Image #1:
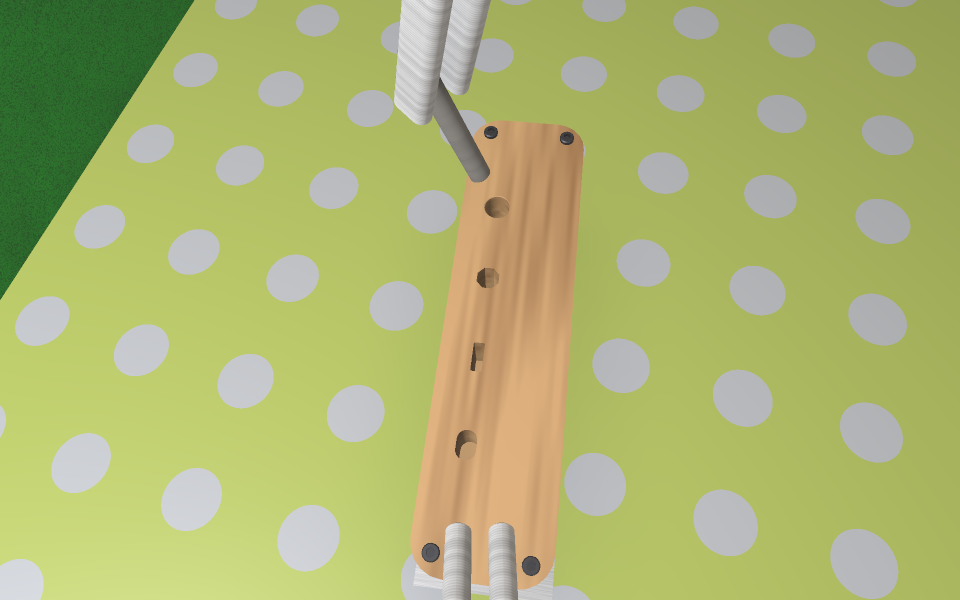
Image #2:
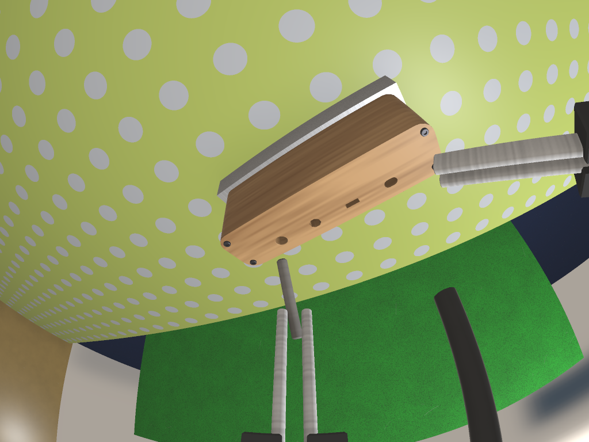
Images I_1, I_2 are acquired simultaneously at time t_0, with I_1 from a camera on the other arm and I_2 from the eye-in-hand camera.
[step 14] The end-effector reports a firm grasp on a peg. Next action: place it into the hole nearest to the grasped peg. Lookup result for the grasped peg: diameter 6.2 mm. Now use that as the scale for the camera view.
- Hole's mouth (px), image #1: (497, 206)
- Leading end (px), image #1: (481, 176)
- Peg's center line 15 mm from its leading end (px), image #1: (461, 140)
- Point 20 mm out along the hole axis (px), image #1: (496, 167)
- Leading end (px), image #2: (281, 259)
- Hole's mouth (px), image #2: (281, 240)
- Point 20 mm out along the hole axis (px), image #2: (283, 268)
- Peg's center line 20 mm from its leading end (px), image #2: (288, 292)
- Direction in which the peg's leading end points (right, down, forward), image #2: [-0.20, -0.89, 0.42]
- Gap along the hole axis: 9 mm
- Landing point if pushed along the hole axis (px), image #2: (280, 247)
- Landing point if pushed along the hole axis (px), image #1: (482, 193)
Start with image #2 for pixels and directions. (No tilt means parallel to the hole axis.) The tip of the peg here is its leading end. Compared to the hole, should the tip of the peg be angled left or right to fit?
Right.
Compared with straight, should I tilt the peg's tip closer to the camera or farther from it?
Farther from the camera.
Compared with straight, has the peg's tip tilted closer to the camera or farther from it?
Closer to the camera.
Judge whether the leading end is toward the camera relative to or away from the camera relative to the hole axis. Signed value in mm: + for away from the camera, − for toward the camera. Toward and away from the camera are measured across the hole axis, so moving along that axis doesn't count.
7
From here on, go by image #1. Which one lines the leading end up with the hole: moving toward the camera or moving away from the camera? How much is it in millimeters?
5 mm toward
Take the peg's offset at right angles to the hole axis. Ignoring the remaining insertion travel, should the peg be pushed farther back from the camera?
No.
